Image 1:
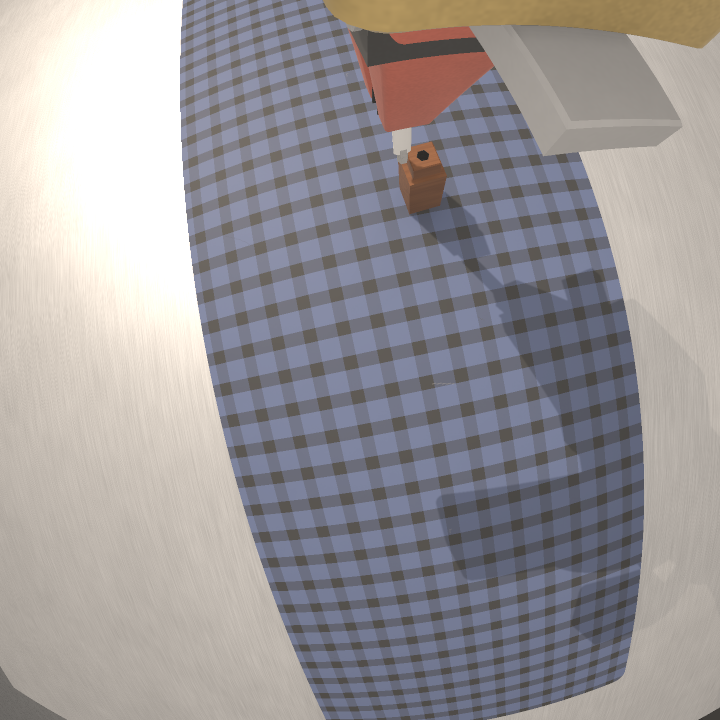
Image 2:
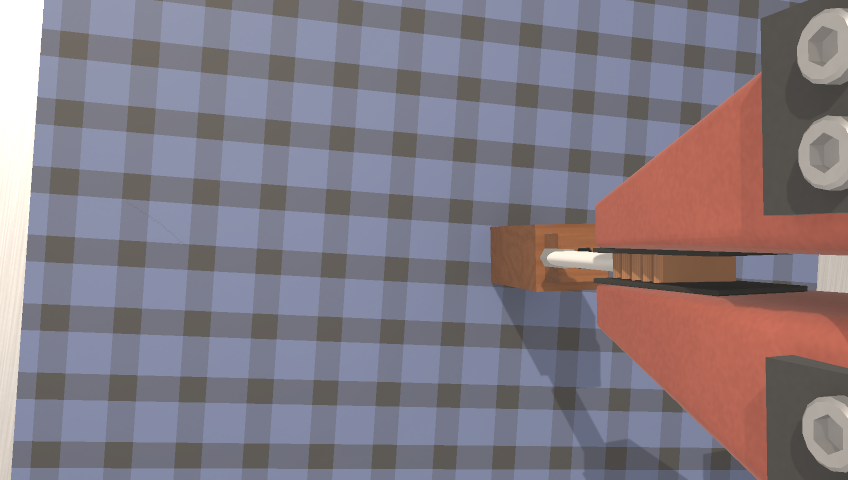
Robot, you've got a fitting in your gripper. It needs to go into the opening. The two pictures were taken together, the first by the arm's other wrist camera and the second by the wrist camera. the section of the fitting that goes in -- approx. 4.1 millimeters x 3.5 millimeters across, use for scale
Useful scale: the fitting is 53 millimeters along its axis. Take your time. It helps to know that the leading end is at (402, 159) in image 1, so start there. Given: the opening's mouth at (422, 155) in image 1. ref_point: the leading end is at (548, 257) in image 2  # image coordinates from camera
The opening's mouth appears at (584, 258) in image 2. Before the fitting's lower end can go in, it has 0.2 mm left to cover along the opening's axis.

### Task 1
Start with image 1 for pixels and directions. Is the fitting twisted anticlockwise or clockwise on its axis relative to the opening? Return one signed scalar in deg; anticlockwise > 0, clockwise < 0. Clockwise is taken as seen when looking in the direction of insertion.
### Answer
-1
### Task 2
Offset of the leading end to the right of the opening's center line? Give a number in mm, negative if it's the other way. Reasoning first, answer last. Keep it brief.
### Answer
Leading end at (402, 159), opening at (422, 155)
Gap along the axis ≈ 0.2 mm
Pushed straight in, it lands at (402, 160)
Its miss has a component of 20.2 px to the left
Scale that way ≈ 2.77 px/mm
Offset = 20.2 / 2.77 = 7.3 mm
=> -7.3
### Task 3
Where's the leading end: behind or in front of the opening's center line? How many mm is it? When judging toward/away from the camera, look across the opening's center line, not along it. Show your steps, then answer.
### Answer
Image 1: leading end at (402, 159), opening at (422, 155)
Image 2: leading end at (548, 257), opening at (584, 258)
Let g be the gap along the axis, d the offset away from image 1's camera, and s the offset to the right in image 1
s ≈ -7.3 mm
In image 1 it looks -2.3 mm out along the axis: 0.48 g + 0.88 d + 0.05 s = -2.3
In image 2 it looks 0.3 mm across the axis (down is positive): -0.96 d + 0.27 s = 0.3
Solving: g = 0.3 mm, d = -2.4 mm
=> in front, 2.4 mm
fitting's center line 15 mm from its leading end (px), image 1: (402, 139)
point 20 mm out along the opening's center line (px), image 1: (425, 127)
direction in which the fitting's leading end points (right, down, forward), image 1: [0.11, -0.03, 0.99]
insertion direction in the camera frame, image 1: [0.11, -0.03, 0.99]
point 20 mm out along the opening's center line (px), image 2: (632, 261)
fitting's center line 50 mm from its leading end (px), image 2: (687, 267)
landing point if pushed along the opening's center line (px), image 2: (548, 257)
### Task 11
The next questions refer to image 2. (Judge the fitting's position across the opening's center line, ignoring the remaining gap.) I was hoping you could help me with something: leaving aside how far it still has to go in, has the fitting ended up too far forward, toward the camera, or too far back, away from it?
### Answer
forward
